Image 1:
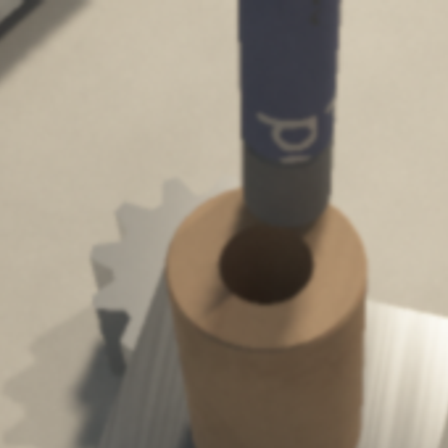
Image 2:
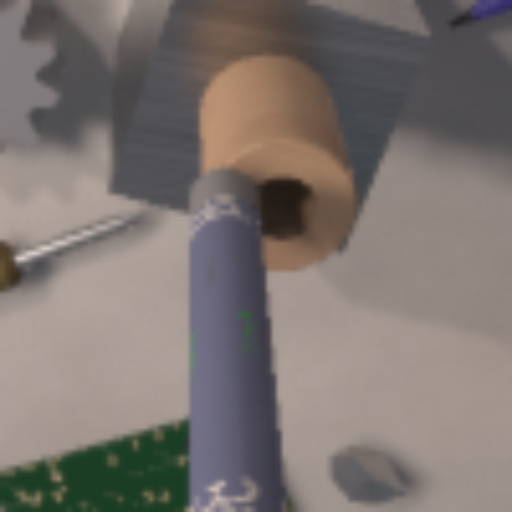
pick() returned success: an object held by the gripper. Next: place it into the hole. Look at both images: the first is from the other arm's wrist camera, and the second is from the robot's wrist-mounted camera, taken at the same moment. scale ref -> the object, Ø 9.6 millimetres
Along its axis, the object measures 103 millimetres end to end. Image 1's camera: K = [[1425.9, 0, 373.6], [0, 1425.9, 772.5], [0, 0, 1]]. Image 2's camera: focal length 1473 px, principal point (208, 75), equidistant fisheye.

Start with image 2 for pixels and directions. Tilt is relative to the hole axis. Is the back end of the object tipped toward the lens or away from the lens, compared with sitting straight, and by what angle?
Toward the lens, 2.6°
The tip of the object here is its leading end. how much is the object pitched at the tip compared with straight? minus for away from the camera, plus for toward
-2.6°
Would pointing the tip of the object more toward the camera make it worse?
No
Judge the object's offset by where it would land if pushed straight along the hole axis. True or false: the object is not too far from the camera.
True
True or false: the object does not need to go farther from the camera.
False
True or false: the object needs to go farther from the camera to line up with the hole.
True
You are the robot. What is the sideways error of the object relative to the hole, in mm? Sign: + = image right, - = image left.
-7.9 mm
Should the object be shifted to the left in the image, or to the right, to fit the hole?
It should be shifted to the right.
